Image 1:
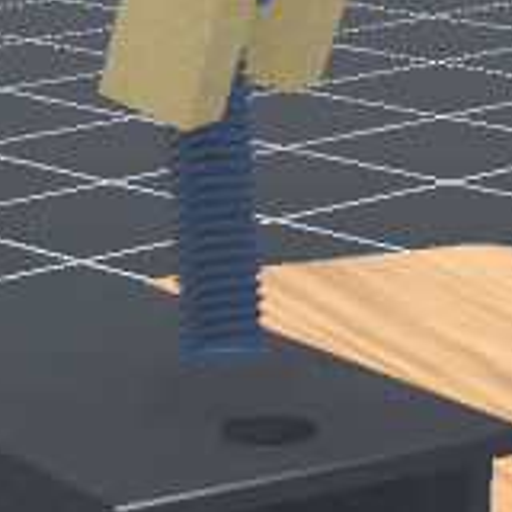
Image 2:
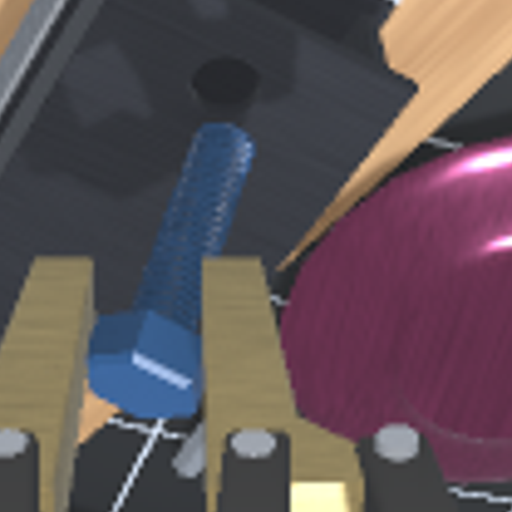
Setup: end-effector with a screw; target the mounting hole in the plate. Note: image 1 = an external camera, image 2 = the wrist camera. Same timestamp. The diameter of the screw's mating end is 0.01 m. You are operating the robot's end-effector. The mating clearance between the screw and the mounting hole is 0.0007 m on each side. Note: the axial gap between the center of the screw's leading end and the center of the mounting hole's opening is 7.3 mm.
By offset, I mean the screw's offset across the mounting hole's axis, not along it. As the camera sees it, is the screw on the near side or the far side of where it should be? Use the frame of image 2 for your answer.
the far side

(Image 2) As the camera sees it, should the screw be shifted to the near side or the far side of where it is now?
the near side

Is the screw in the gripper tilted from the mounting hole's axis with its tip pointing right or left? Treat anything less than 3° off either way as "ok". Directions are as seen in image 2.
right

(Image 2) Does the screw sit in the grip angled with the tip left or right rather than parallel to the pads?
right

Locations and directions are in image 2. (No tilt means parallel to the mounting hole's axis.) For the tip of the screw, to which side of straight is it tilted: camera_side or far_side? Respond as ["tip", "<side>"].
["tip", "camera_side"]

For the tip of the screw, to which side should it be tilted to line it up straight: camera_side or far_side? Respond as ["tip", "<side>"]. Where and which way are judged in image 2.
["tip", "far_side"]
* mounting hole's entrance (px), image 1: (268, 430)
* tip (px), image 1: (223, 358)
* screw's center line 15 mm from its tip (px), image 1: (214, 221)
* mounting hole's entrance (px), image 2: (225, 86)
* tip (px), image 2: (225, 141)
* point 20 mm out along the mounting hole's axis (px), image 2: (229, 161)
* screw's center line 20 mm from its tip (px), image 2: (190, 239)
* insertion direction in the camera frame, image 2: [-0.04, -0.49, 0.87]
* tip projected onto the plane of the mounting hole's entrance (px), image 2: (224, 115)
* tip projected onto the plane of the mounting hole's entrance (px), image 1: (223, 423)
